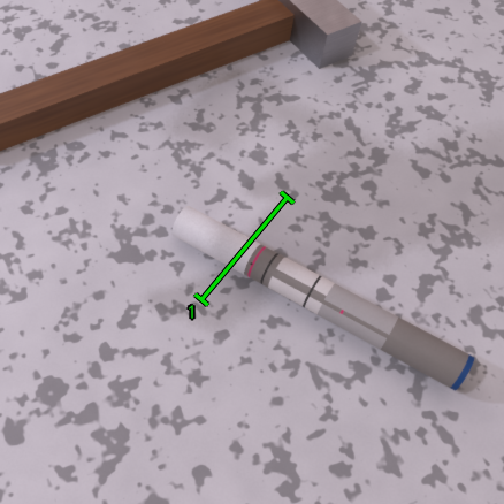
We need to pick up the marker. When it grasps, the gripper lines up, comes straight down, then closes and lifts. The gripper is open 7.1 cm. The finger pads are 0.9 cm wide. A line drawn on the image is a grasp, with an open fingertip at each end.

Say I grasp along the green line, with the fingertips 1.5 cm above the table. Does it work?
No
